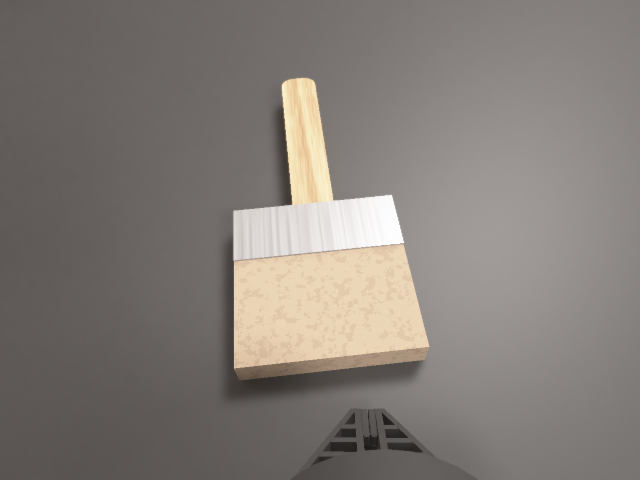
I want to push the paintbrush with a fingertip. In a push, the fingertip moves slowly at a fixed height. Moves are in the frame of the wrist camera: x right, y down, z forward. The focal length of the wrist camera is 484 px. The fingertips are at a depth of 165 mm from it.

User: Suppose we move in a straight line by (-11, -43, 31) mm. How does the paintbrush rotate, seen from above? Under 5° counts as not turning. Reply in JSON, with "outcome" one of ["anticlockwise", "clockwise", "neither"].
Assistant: {"outcome": "neither"}
